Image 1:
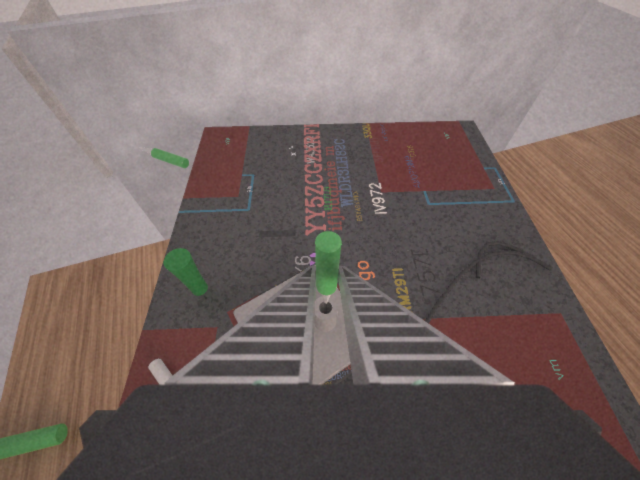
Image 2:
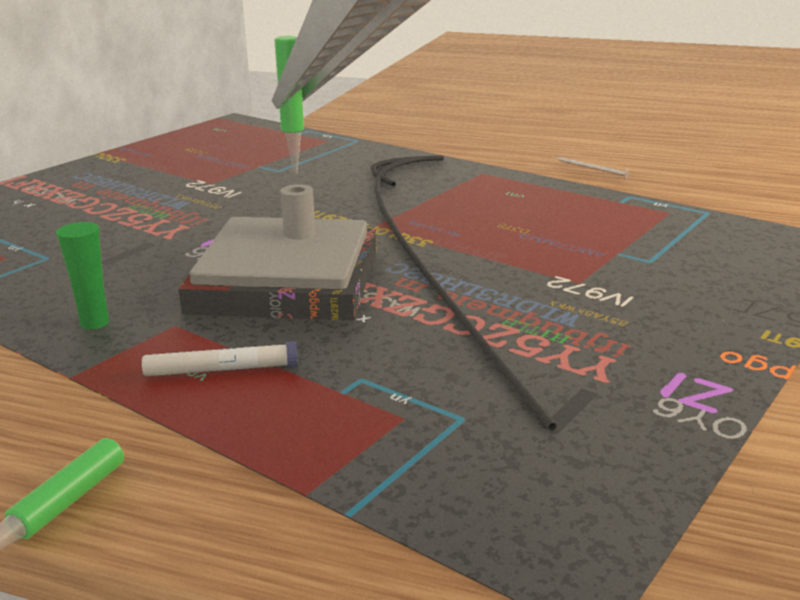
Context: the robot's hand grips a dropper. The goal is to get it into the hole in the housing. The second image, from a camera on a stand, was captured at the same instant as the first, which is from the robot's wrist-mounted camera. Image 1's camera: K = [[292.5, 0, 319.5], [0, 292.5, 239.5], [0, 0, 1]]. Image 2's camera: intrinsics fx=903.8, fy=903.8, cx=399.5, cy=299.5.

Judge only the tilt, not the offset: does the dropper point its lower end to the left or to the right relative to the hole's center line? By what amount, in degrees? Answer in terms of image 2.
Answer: 0 degrees
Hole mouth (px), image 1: (325, 307)
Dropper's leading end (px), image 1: (325, 302)
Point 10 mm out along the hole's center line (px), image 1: (325, 302)
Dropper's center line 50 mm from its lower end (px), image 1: (327, 270)
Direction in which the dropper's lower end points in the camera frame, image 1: [0.00, 0.57, 0.82]
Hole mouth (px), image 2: (296, 189)
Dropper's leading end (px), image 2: (295, 173)
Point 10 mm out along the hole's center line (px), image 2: (295, 174)
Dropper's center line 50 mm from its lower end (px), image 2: (290, 93)
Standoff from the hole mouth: 10.7 mm
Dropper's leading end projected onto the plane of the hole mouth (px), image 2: (296, 189)
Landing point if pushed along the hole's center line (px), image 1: (325, 307)
